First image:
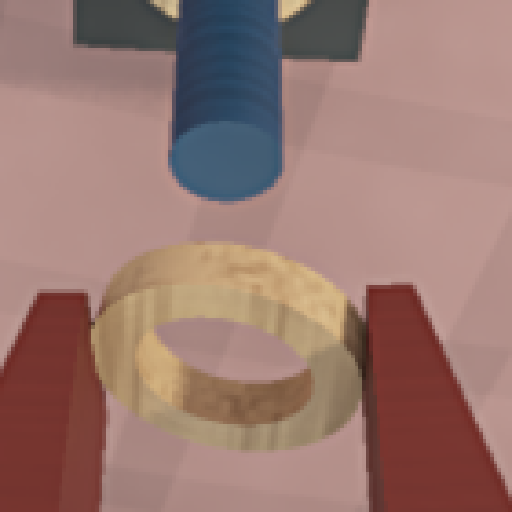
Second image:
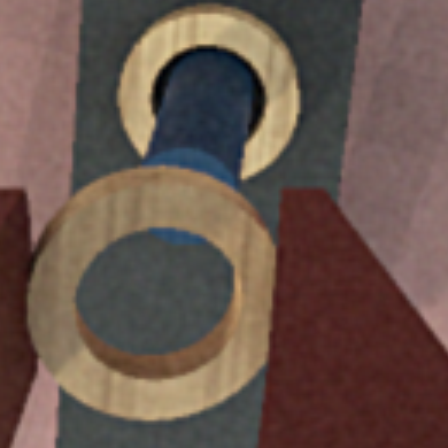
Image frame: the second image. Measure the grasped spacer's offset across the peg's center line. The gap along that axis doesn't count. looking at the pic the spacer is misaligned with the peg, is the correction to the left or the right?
to the right
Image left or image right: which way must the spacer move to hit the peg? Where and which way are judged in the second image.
Image right
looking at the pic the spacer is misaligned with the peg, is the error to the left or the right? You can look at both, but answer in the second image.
to the left
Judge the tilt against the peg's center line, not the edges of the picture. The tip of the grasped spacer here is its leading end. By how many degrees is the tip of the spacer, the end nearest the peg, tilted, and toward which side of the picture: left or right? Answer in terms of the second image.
10° to the left
